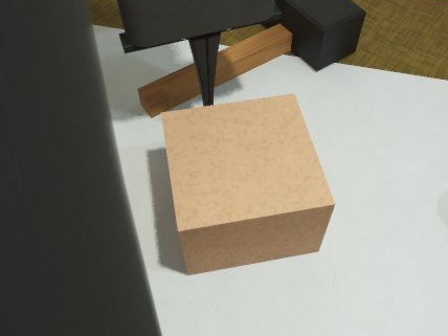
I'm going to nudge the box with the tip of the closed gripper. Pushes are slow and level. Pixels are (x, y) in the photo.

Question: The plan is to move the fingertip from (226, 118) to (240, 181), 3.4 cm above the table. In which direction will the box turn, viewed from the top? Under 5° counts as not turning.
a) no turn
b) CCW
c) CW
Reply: a
